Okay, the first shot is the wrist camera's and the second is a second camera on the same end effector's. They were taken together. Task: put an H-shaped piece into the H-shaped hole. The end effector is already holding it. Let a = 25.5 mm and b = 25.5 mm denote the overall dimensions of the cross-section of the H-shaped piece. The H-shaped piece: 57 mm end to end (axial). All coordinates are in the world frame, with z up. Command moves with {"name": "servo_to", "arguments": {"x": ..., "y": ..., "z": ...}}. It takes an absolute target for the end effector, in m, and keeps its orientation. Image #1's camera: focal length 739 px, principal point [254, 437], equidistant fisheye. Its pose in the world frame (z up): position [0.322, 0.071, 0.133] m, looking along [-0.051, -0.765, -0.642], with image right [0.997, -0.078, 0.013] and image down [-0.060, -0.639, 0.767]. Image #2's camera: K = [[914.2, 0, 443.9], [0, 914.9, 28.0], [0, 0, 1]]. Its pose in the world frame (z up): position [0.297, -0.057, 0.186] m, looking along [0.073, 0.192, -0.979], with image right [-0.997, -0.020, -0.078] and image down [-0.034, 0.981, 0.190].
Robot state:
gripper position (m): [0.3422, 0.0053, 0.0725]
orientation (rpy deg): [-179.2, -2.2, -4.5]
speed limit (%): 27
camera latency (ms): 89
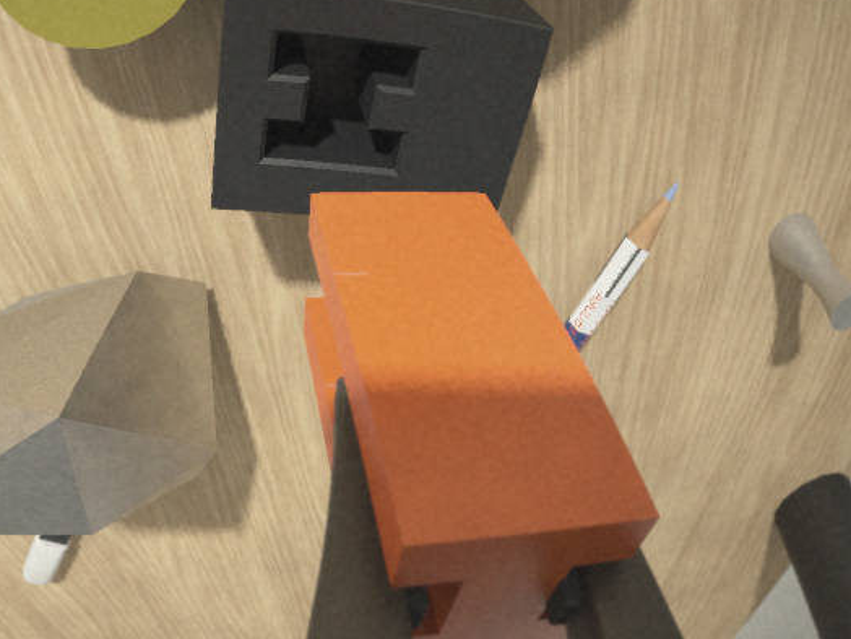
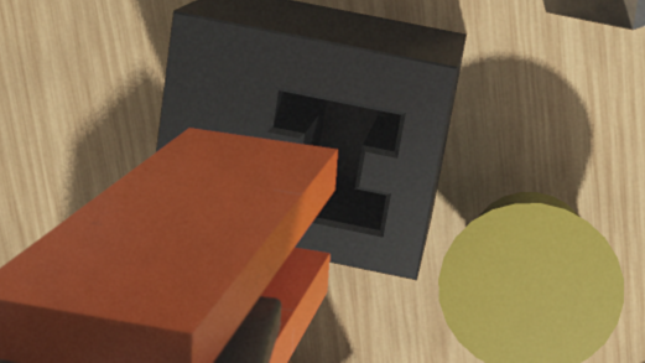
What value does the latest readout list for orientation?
[-179.2, -2.2, -4.5]
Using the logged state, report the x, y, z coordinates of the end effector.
[0.3422, 0.0053, 0.0725]
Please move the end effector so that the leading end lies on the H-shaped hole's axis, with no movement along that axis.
{"name": "servo_to", "arguments": {"x": 0.3392, "y": 0.0119, "z": 0.0725}}
